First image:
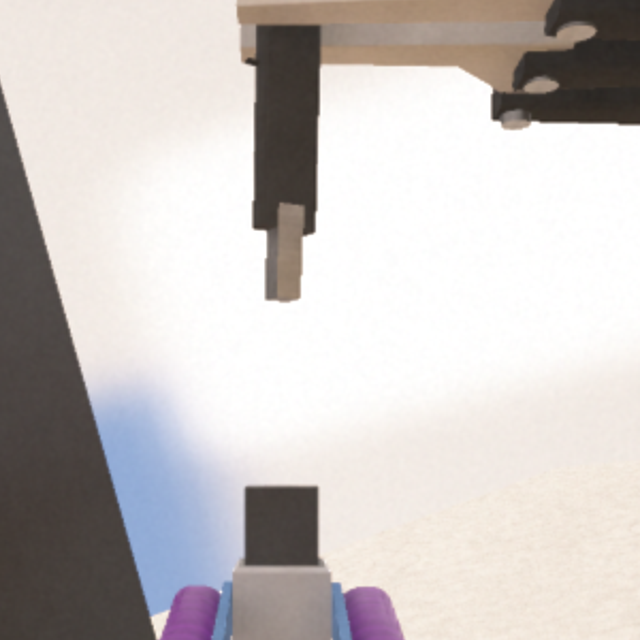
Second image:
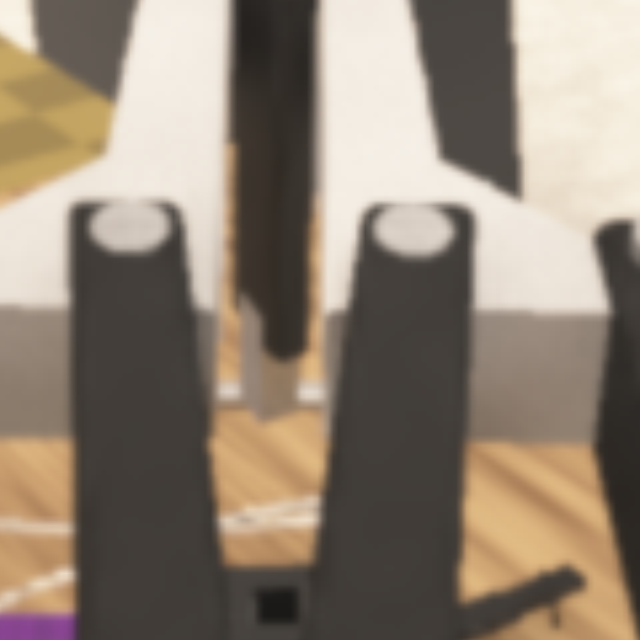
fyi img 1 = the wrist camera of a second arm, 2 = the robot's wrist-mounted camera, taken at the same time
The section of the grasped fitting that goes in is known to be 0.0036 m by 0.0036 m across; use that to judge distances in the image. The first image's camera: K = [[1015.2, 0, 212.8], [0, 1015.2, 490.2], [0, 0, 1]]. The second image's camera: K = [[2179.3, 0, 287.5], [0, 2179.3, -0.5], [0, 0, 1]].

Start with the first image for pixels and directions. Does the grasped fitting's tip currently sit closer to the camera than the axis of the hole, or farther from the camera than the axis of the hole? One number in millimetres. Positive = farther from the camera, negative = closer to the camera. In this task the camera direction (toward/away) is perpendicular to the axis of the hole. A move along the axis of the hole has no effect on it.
0.1

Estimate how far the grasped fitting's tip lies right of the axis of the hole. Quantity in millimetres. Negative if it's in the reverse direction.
0.1

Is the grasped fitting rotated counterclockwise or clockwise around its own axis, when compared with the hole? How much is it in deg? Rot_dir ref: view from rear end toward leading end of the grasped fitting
Can't tell exactly from this view: probably between 20 degrees counterclockwise and 51 degrees counterclockwise. A closer look or another angle would help.

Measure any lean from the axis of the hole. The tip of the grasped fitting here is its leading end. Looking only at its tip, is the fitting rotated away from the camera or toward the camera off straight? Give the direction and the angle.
Toward the camera, 2°

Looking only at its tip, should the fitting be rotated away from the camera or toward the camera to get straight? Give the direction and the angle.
Away from the camera, 2°

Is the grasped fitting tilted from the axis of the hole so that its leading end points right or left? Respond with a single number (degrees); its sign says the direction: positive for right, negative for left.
-1
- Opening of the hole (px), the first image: (281, 486)
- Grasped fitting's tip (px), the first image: (282, 300)
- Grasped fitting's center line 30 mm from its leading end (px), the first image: (287, 69)
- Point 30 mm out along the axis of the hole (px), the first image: (281, 256)
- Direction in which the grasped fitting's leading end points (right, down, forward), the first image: [-0.02, 1.00, 0.01]
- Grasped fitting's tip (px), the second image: (269, 405)
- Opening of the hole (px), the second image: (275, 604)
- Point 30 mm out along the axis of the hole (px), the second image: (266, 353)
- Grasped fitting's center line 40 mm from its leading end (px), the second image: (274, 11)
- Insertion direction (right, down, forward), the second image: [0.02, 0.84, 0.55]
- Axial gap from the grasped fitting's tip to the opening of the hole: 24.3 mm
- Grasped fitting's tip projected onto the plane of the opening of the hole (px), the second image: (276, 605)
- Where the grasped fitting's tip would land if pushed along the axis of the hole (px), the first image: (282, 486)

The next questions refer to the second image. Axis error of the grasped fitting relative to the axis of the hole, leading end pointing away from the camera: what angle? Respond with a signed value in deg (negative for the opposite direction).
1

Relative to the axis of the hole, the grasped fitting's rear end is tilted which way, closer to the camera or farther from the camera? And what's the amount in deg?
Closer, 1 degree
